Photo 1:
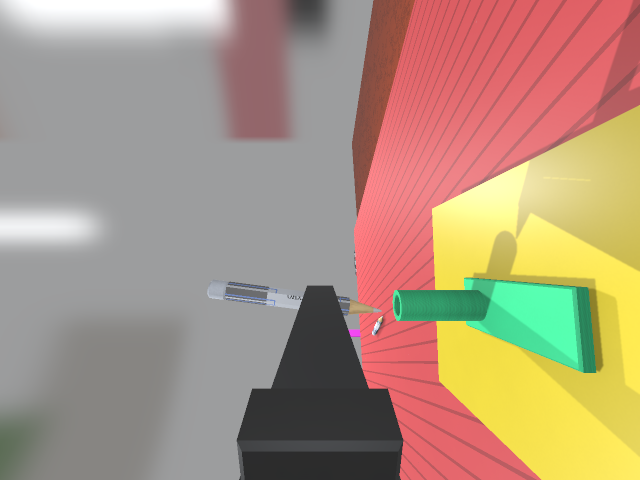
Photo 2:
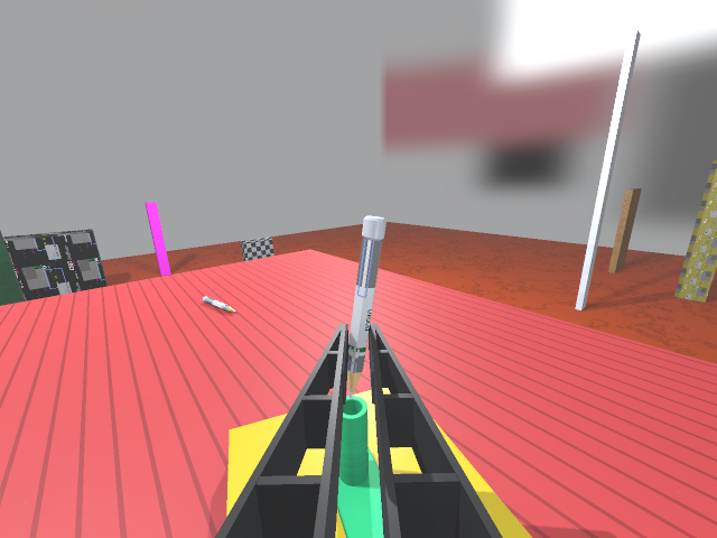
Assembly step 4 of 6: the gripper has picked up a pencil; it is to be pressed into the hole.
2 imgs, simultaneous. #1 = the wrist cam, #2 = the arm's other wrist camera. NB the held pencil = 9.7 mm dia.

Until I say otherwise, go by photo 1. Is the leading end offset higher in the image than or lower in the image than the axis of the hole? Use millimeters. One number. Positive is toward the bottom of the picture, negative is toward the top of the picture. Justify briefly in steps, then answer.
Leading end at [381, 311], hole at [396, 305]
Gap along the axis ≈ 10.0 mm
Pushed straight in, it lands at [399, 310]
Its miss has a component of 5.7 px toward the bottom of the picture
Scale that way ≈ 1.88 px/mm
Offset = 5.7 / 1.88 = 3.0 mm
Final answer: 3.0

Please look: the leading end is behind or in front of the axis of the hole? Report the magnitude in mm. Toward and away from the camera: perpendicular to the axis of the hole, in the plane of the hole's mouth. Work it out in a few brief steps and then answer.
Photo 1: leading end at [381, 311], hole at [396, 305]
Photo 2: leading end at [350, 398], hole at [351, 406]
Let g be the gap along the axis, d the offset away from photo 1's camera, and s the offset downward in photo 1
s ≈ 3.0 mm
In photo 1 it looks 8.4 mm out along the axis: 0.96 g + 0.27 d = 8.4
In photo 2 it looks -0.5 mm across the axis (right is positive): -0.46 d - 0.89 s = -0.5
Solving: g = 10.1 mm, d = -4.7 mm
Final answer: 4.7 mm in front

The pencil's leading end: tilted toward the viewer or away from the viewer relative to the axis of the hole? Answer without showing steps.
away

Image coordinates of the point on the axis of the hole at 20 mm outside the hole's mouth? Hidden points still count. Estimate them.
[361, 305]

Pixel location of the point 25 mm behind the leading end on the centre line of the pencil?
[335, 304]

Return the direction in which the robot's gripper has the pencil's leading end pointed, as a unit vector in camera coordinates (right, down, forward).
[0.99, 0.14, 0.04]

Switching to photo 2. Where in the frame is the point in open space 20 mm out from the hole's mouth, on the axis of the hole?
[350, 374]

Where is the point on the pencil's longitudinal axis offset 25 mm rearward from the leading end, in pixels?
[356, 354]

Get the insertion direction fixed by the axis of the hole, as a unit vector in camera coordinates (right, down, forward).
[0.02, 0.96, 0.28]

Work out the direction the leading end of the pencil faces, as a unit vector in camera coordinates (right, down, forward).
[-0.12, 0.95, 0.27]

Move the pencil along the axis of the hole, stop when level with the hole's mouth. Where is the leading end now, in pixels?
[350, 414]

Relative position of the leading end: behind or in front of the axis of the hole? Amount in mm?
5.6 mm in front
